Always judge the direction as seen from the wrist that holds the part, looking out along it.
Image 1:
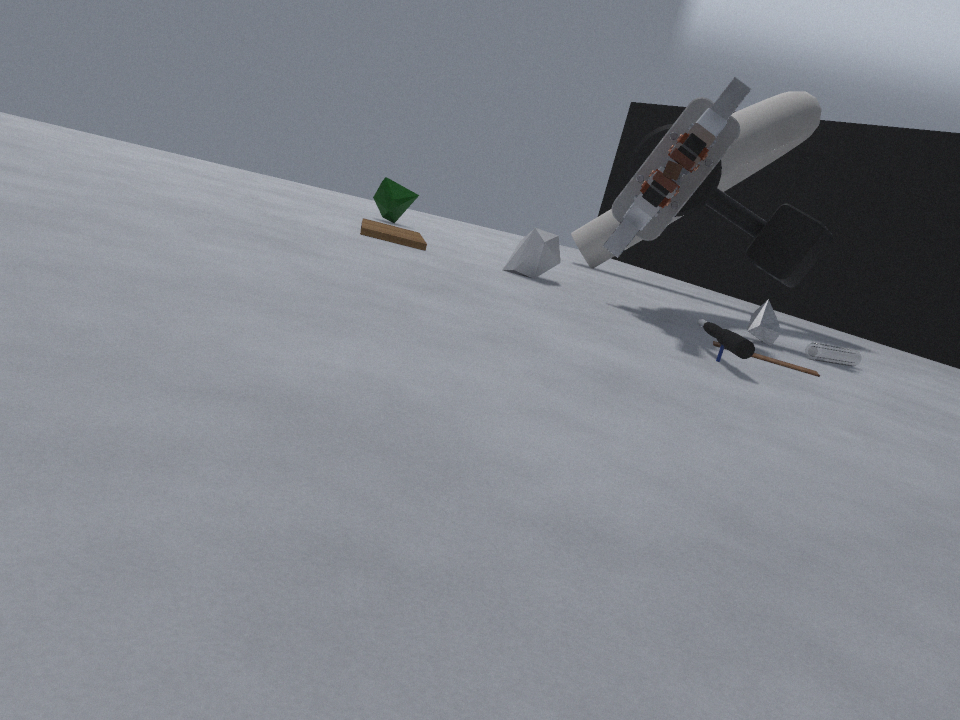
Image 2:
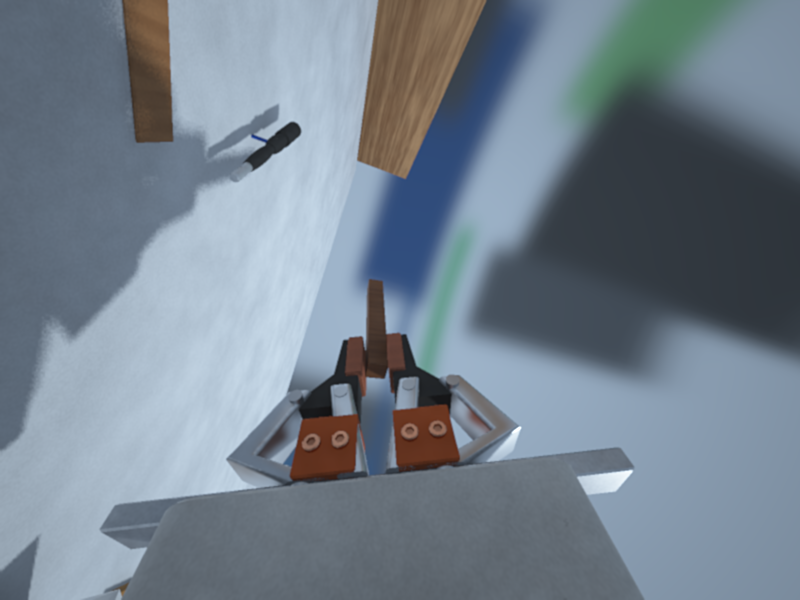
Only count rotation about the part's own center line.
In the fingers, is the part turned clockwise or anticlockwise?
Clockwise
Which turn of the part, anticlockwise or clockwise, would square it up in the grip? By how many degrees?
16° anticlockwise
